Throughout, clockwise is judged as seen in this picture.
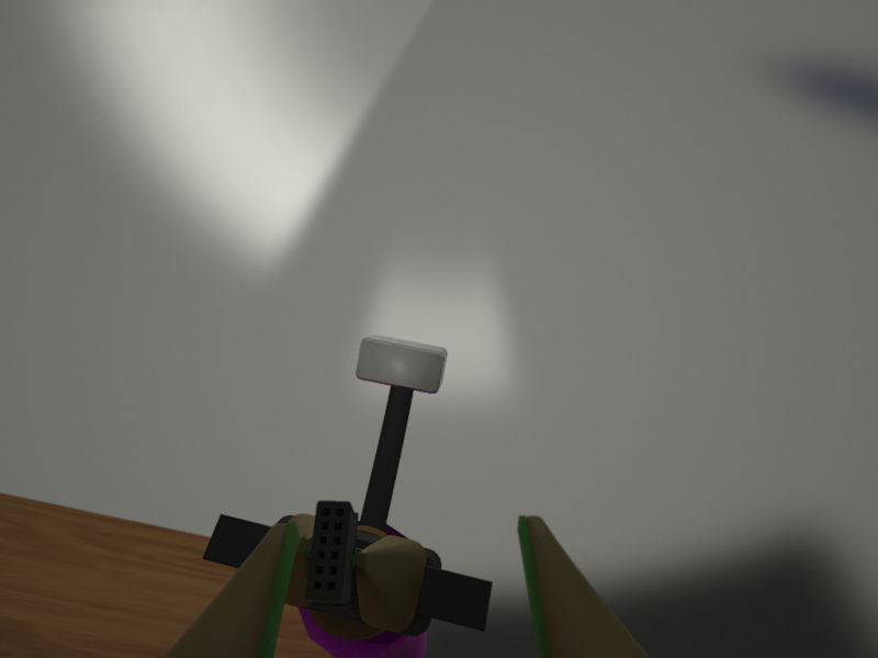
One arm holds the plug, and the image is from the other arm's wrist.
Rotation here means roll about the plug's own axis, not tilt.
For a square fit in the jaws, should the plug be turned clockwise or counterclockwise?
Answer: clockwise
